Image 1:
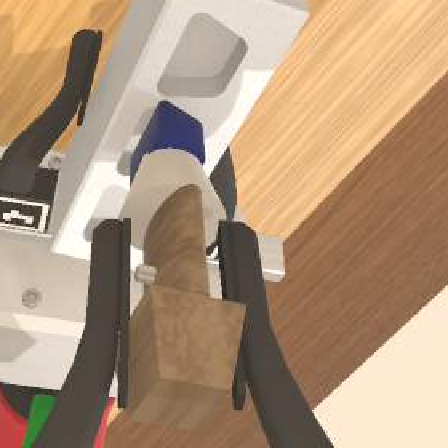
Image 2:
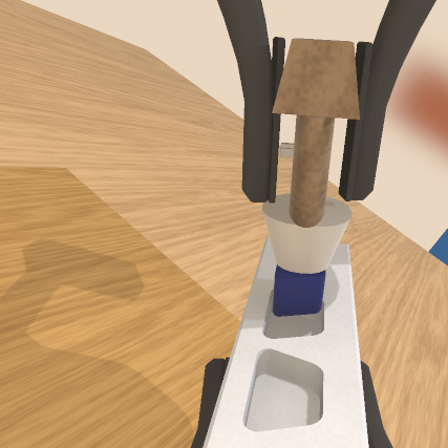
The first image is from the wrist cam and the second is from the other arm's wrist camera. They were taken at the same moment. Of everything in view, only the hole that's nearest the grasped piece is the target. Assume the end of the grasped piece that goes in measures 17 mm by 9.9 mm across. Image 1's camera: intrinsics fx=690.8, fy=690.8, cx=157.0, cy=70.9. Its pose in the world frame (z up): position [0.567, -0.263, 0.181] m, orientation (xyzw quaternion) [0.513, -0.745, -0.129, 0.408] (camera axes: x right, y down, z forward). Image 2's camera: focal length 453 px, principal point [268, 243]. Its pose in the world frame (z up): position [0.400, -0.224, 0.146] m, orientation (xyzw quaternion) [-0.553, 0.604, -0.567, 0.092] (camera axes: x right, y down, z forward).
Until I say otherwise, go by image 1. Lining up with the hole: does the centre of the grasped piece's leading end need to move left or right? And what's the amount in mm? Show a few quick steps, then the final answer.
Tip at [168, 136], hole at [158, 148]
Gap along the axis ≈ 1.0 mm
Pushed straight in, it lands at [168, 132]
Its miss has a component of 10.5 px right
Scale that way ≈ 5.25 px/mm
Offset = 10.5 / 5.25 = 2.0 mm
Answer: 2.0 mm left

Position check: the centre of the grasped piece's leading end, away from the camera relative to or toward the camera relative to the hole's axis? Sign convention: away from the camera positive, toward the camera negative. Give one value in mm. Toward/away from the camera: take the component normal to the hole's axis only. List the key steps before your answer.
Image 1: tip at [168, 136], hole at [158, 148]
Image 2: tip at [298, 297], hole at [295, 312]
Let g be the gap along the axis, d the offset away from image 1's camera, and s the offset to the right in image 1
s ≈ 2.0 mm
In image 1 it looks -2.2 mm out along the axis: 0.7 g + 0.71 d - 0.01 s = -2.2
In image 2 it looks 3.4 mm out along the axis: 0.83 g - 0.52 d + 0.21 s = 3.4
Solving: g = 1.0 mm, d = -4.1 mm
Answer: -4.1

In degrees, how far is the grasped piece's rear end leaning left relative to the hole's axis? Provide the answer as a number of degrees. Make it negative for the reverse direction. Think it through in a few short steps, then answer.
Tip at [168, 136]
50 mm back along its center line: [178, 401]
If it were straight, that would be at [178, 401]
The difference has a component of 0.0 px right
At about 7.67 px/mm, that's 0.0 / 7.67 = 0.0 mm
Its rear end leans asin(0.0 / 50) = 0° that way
Answer: 0

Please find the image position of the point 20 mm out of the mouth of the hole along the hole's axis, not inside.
[159, 231]

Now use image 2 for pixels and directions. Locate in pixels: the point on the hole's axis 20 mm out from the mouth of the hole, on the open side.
[303, 224]

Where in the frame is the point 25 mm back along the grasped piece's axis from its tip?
[309, 186]

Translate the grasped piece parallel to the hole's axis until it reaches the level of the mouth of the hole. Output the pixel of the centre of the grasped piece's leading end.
[298, 301]

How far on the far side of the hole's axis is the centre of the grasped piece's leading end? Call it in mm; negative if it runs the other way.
4.5

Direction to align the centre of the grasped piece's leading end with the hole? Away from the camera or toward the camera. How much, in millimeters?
4.5 mm toward
